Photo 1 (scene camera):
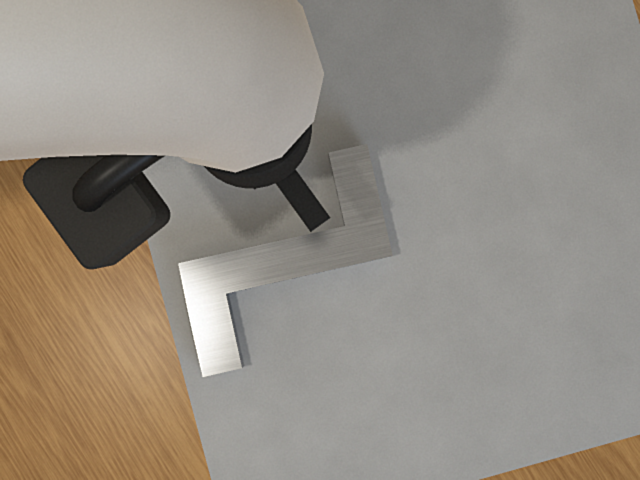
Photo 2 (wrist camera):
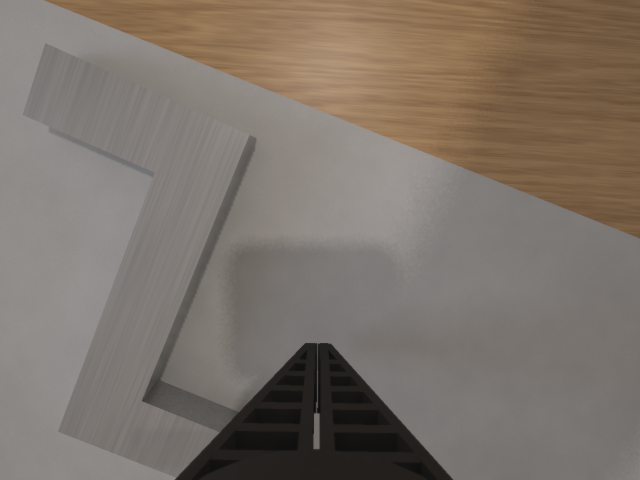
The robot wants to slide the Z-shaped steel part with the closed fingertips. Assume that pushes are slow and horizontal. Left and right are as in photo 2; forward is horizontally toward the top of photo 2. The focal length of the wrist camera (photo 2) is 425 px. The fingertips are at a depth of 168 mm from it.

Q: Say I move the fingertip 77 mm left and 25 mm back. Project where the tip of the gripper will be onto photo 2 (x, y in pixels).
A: (127, 413)

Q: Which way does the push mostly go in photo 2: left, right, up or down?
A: left

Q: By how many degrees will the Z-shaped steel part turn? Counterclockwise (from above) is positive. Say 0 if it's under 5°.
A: -15
